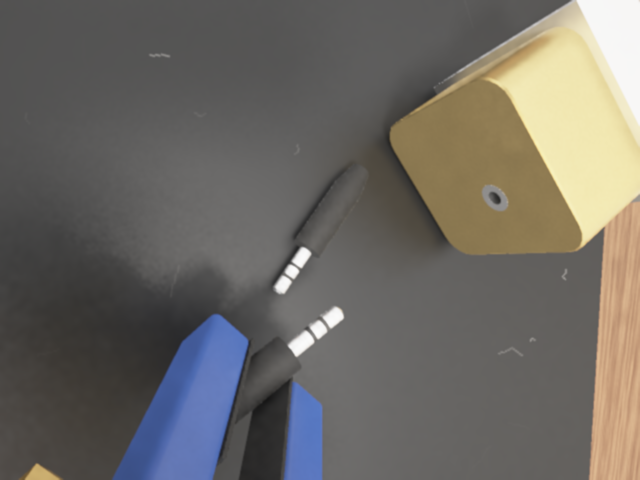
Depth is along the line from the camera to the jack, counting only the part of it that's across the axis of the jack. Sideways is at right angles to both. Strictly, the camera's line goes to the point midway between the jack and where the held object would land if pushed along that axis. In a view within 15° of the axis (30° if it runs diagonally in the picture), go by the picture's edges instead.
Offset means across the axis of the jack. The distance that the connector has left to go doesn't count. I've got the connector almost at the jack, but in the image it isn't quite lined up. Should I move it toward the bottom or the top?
bottom

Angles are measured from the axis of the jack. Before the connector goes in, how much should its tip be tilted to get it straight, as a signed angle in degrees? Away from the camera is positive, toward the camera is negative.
-3°

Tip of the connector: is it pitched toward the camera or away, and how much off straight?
Away, 3°
